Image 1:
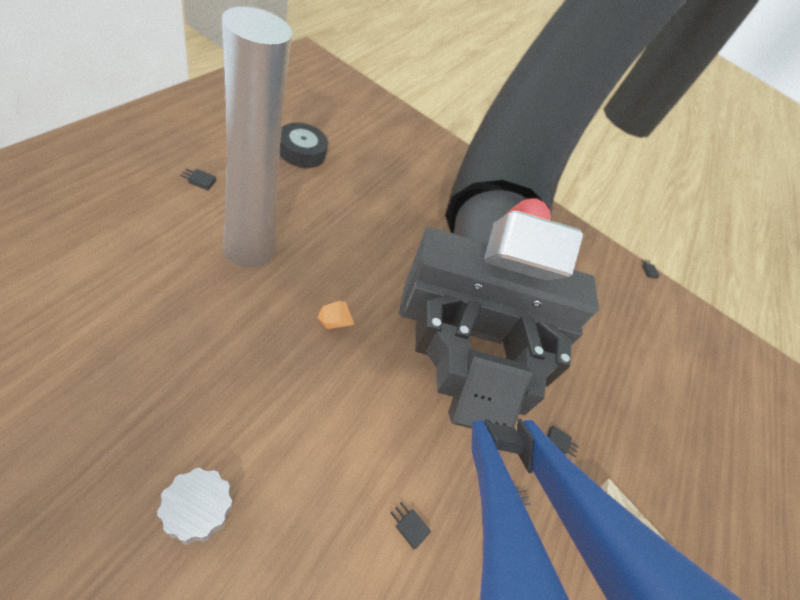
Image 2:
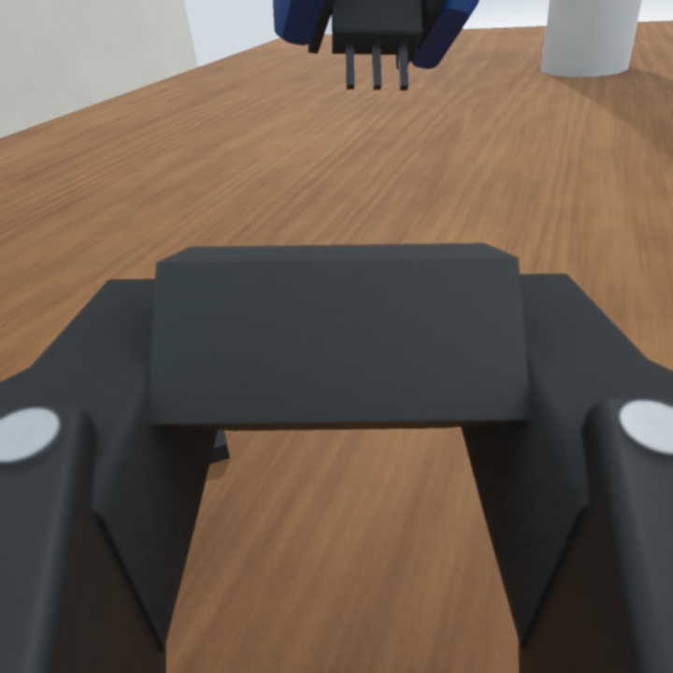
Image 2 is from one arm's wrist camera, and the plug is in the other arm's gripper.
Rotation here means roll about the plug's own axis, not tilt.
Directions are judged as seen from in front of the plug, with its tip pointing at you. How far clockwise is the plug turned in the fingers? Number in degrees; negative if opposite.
-13
